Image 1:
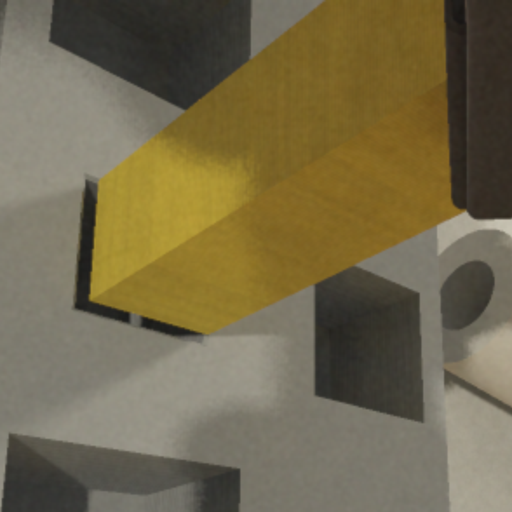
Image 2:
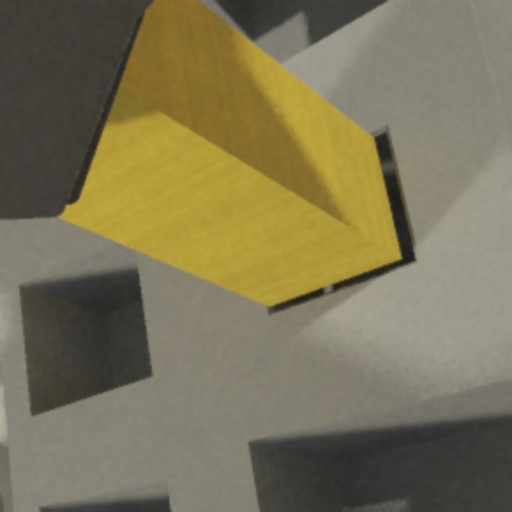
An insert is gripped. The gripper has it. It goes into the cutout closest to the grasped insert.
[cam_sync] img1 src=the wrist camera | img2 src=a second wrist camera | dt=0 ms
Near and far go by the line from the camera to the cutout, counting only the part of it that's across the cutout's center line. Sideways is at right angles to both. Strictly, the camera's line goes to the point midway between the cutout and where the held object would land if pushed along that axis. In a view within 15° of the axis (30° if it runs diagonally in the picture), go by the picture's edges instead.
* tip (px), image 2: (319, 225)
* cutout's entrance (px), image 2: (325, 224)
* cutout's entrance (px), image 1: (148, 263)
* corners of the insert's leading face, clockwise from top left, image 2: (249, 196), (373, 137), (401, 258), (268, 306)
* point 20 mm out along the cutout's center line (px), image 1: (221, 218)
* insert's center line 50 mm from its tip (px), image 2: (121, 109)
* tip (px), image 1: (155, 260)
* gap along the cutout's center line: 1 mm
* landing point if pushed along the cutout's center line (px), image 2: (323, 227)
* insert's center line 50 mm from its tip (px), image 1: (375, 124)
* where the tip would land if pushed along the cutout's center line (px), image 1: (151, 262)
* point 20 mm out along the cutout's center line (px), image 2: (259, 184)
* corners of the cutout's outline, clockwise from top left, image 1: (87, 177), (209, 226), (205, 343), (76, 307)
